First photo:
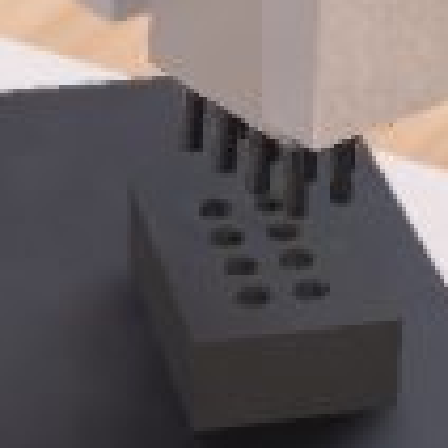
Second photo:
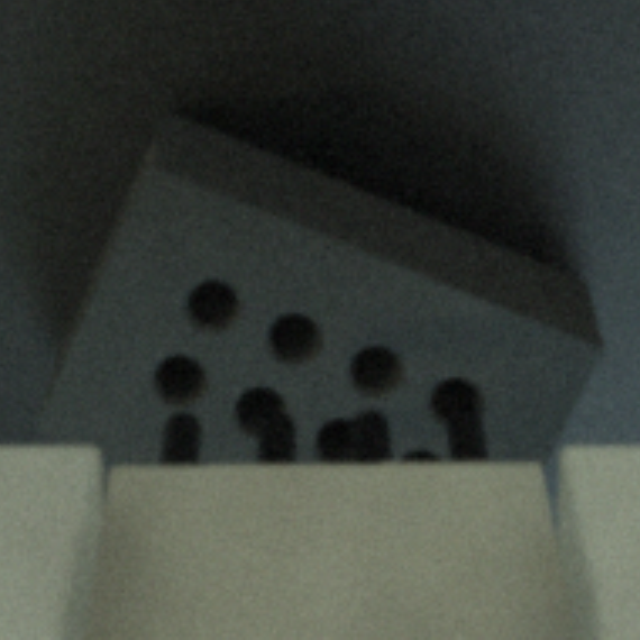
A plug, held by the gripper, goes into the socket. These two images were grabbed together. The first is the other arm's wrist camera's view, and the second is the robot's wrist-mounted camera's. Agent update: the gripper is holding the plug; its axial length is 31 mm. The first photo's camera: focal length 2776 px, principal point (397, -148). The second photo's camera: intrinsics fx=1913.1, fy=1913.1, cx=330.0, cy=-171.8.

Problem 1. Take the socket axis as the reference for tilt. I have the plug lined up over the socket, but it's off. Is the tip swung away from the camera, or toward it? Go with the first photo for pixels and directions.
Toward the camera.

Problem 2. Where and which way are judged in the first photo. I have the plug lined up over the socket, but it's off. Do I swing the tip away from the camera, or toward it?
Away from the camera.

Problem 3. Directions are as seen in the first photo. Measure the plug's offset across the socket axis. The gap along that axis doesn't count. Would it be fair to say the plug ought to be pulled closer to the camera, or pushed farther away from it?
pulled

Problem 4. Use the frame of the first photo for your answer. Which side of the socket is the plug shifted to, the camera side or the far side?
The far side, 0.8 mm.

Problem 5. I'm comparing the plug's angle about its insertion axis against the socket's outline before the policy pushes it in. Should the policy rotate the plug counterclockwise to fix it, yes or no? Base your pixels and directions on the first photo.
No.
